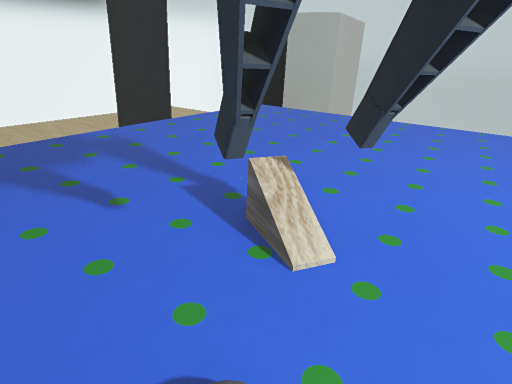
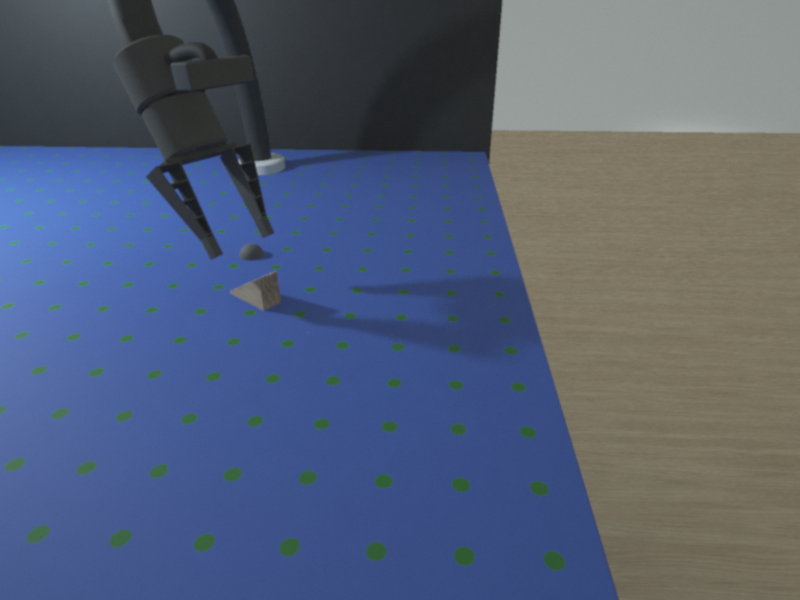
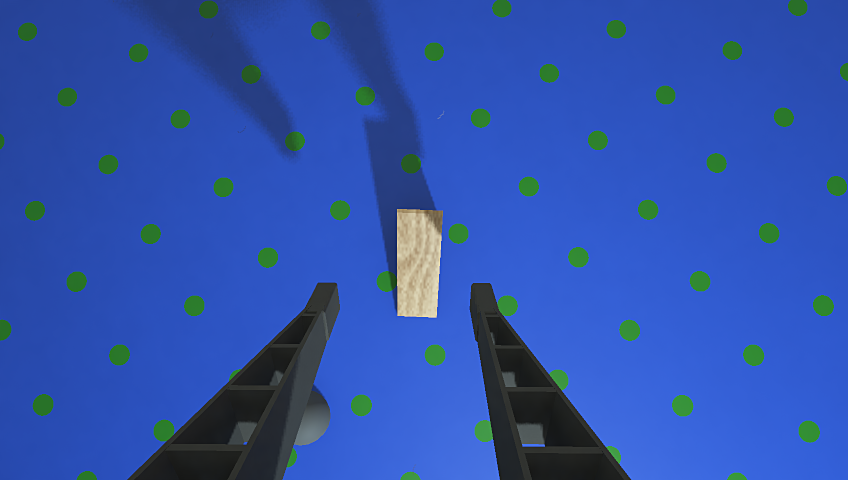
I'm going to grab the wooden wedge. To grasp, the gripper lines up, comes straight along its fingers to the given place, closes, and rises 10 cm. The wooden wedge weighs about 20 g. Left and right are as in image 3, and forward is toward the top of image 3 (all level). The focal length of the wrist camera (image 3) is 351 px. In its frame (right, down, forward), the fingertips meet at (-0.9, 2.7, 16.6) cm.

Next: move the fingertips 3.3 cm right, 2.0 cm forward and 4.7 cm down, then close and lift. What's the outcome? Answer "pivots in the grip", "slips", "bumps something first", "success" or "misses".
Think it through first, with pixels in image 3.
Open fingertips: (411, 256) and (513, 256)
Their height above the table: 1.3 cm
Way in: a finger hits the wooden wedge at (409, 253).
Answer: bumps something first

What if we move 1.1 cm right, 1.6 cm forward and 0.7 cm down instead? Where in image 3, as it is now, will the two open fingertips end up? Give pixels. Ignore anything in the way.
(364, 262) and (489, 262)

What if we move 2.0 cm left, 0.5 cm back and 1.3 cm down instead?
(305, 304) and (427, 304)
